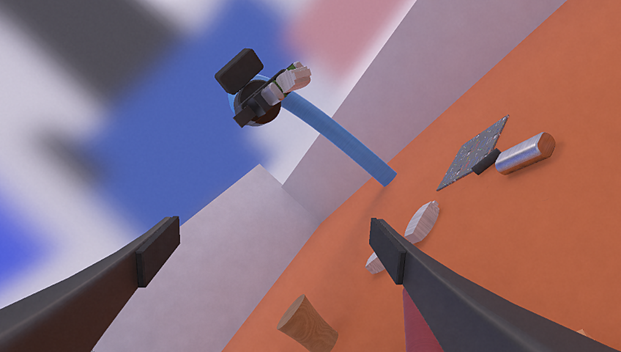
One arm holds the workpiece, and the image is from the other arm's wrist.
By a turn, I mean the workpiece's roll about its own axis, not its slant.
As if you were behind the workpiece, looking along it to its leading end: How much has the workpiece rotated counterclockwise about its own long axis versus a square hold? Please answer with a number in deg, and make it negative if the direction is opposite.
23
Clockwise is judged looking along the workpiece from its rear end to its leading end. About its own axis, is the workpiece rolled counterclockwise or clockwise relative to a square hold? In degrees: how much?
23° counterclockwise
